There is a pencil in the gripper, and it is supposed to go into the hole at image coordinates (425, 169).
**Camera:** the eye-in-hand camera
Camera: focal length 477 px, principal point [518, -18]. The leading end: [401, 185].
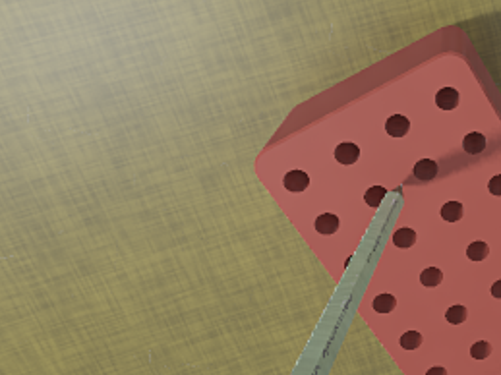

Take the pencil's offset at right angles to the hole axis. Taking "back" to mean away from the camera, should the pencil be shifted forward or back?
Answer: forward
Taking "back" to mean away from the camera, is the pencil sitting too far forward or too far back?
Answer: too far back
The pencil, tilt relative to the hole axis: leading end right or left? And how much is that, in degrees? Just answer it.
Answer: Right, 9 deg
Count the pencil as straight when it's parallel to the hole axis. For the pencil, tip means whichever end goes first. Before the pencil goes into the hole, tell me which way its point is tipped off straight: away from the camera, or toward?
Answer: Away
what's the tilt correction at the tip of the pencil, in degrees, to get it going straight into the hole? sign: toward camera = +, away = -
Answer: +2°
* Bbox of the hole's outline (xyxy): [413, 158, 437, 180]
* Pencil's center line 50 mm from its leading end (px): [368, 253]
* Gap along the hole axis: 0.2 mm
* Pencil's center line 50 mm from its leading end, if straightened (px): [388, 259]
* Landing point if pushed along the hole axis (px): [401, 184]
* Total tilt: 9 deg
